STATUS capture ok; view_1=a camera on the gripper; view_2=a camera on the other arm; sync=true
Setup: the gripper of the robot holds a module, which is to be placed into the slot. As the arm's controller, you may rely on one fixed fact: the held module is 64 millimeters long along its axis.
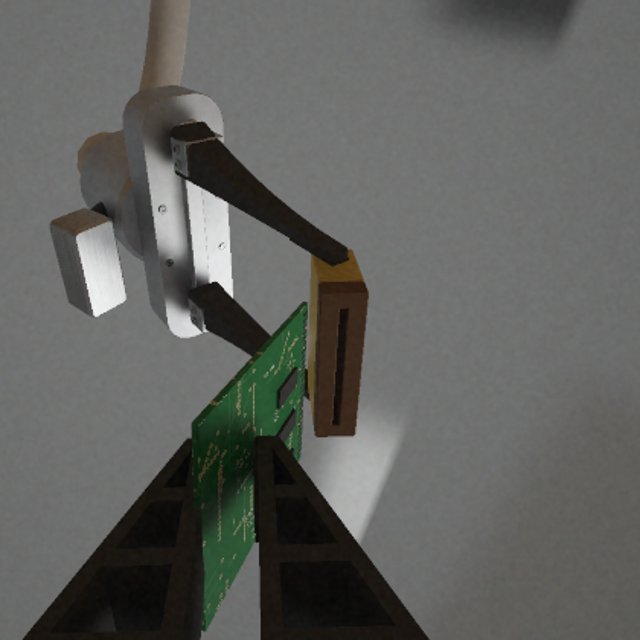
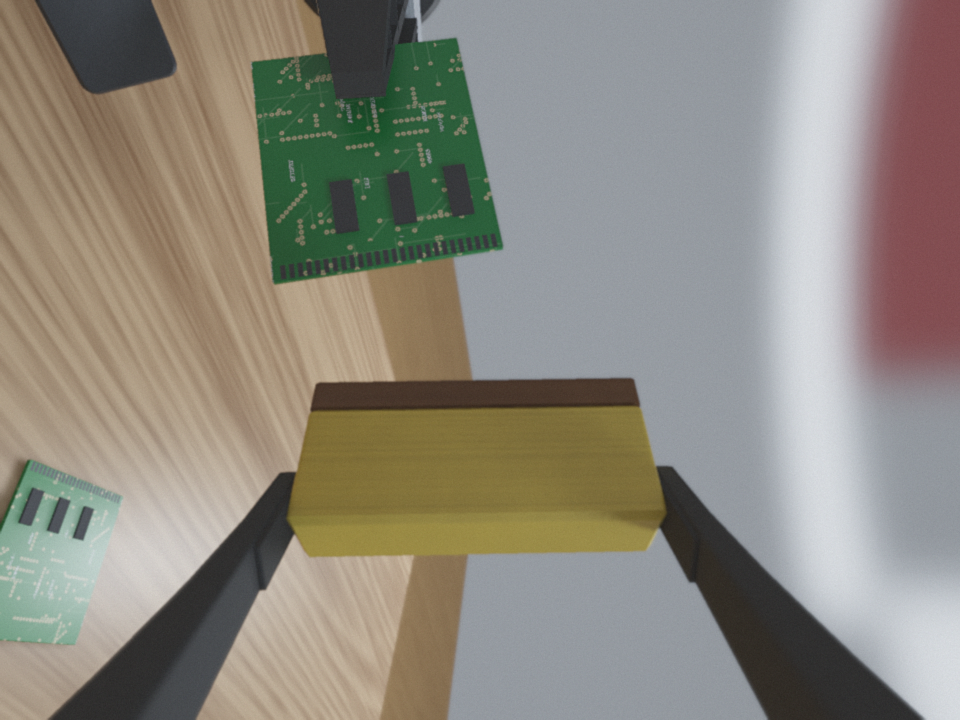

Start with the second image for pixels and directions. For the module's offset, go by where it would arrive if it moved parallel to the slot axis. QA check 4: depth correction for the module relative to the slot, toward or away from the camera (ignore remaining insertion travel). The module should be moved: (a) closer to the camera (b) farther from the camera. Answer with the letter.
b
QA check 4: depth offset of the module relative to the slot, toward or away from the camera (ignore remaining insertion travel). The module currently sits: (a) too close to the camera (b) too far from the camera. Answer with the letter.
a
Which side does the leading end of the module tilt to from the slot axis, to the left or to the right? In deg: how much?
right, 12°
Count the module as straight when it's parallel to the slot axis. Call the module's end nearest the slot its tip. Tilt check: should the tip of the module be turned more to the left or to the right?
left
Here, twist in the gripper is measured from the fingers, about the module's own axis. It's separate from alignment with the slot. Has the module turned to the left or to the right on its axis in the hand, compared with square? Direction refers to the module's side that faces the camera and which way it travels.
left
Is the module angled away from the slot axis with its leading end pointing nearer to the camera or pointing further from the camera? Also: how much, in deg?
further, 24°
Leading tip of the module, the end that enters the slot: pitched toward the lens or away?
Away
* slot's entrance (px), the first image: (339, 371)
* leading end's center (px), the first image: (302, 383)
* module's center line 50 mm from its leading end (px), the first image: (229, 491)
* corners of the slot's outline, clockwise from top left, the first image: (339, 309), (348, 308), (339, 425), (332, 425)
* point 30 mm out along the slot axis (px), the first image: (353, 432)
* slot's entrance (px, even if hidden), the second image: (475, 401)
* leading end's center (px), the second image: (390, 266)
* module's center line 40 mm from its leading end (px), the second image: (367, 125)
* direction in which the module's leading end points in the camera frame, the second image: [0.19, 0.94, -0.28]
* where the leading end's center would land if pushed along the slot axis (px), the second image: (379, 353)
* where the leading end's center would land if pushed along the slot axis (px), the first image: (295, 329)
